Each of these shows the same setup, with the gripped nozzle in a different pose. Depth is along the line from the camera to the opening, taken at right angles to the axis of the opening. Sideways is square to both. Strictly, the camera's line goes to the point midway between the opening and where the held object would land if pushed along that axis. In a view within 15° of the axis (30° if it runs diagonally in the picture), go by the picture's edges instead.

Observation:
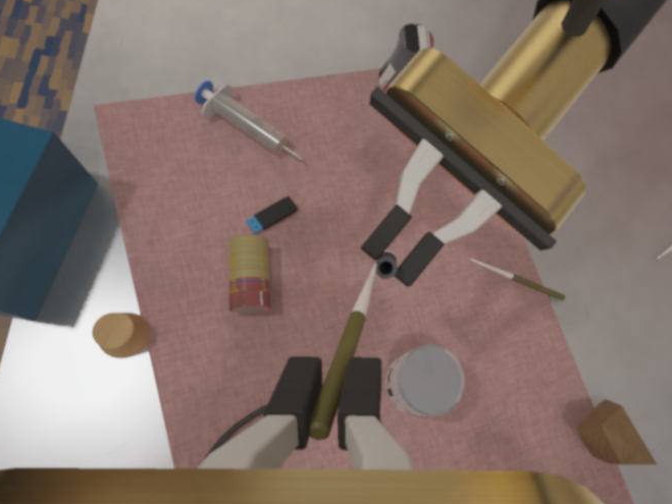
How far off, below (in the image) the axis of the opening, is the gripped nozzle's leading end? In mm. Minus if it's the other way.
-2
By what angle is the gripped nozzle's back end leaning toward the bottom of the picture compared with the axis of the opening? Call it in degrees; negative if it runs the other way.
21
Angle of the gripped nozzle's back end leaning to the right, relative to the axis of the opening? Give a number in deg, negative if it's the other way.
-7
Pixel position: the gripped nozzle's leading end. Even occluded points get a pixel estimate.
(375, 264)
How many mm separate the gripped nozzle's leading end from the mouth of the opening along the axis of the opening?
Hard to tell from nearly end-on: about 0 to 8 mm. A side view would settle it.

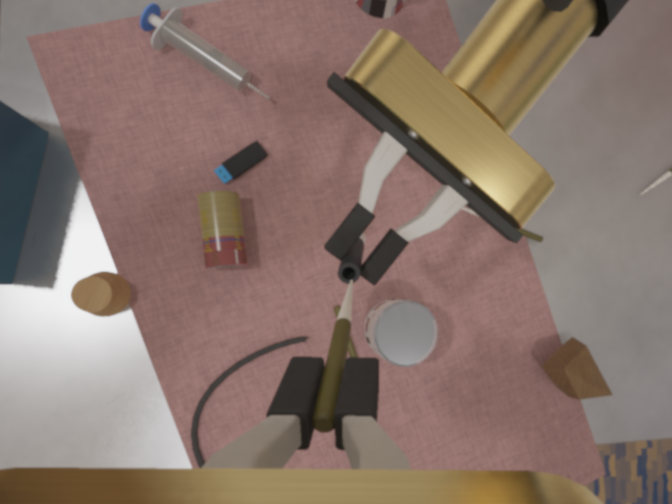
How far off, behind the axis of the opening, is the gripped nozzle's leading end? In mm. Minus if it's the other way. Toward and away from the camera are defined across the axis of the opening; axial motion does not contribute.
3
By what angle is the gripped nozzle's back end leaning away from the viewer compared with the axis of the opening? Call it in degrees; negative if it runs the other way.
0
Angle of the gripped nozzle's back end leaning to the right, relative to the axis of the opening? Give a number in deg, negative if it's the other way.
0
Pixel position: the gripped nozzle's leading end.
(351, 280)
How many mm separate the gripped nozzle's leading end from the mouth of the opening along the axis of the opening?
3 mm

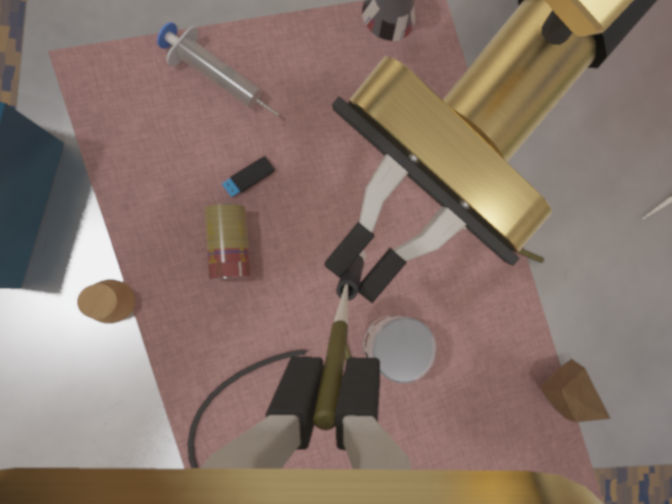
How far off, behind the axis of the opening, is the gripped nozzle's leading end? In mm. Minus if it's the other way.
-4
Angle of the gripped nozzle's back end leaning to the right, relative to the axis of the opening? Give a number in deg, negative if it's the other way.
3
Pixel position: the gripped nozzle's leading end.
(346, 285)
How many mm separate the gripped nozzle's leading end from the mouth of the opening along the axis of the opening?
4 mm

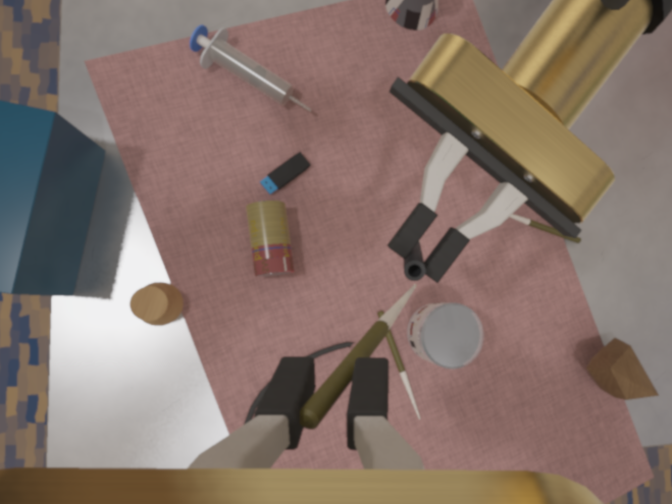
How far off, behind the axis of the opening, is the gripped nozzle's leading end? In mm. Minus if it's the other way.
3
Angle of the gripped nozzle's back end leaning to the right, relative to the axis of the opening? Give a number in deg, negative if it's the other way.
-18
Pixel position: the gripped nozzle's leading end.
(415, 285)
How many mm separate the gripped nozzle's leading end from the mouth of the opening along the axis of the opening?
12 mm

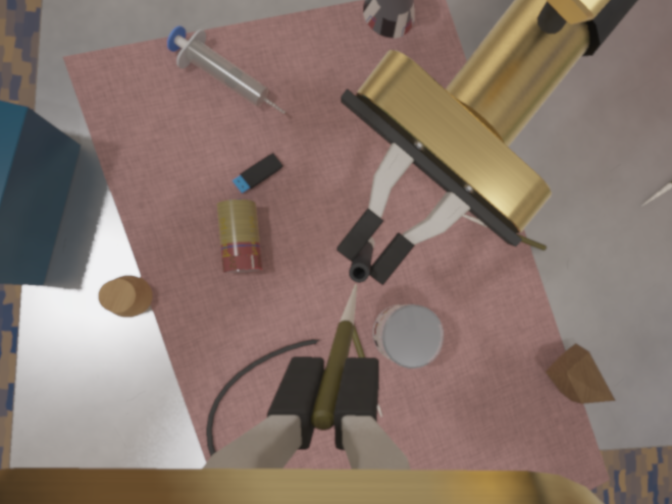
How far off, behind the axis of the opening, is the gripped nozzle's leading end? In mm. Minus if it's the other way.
0
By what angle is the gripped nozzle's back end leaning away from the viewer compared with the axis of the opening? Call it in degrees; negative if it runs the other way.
0
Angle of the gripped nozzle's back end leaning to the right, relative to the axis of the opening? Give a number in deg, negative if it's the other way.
0
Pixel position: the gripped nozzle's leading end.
(355, 285)
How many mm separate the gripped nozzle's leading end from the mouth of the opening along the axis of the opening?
19 mm

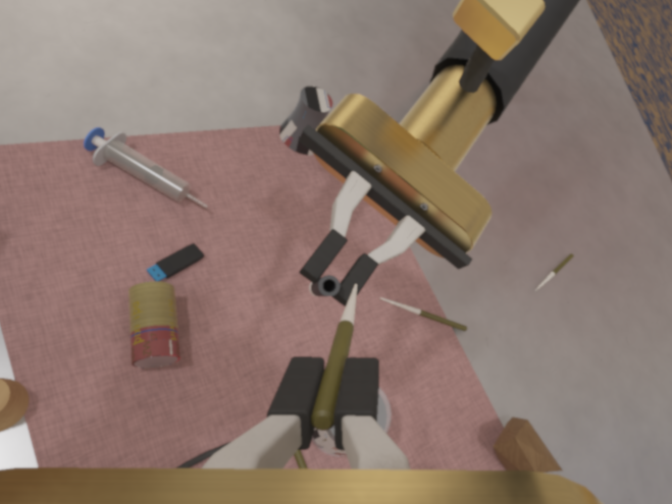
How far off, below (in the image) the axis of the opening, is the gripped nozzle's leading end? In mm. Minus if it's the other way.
0
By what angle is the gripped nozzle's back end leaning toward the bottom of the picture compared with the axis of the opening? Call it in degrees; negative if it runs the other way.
22
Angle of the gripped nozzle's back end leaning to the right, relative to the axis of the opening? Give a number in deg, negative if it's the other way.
-14
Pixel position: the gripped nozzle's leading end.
(355, 285)
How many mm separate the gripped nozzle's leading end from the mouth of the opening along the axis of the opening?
Hard to tell from nearly end-on: about 0 to 20 mm. A side view would settle it.

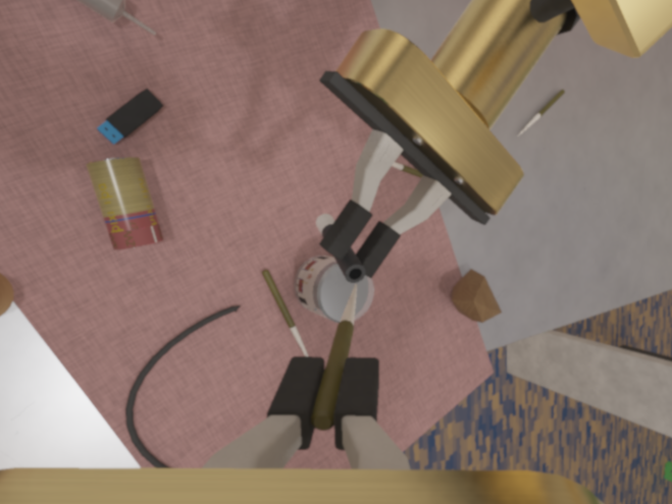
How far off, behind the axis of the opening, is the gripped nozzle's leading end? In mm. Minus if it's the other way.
-1
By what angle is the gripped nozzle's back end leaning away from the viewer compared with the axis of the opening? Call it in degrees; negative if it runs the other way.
-23
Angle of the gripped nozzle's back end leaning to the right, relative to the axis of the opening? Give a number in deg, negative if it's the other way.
-14
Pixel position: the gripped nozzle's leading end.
(355, 285)
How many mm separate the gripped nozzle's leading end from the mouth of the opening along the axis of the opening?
10 mm
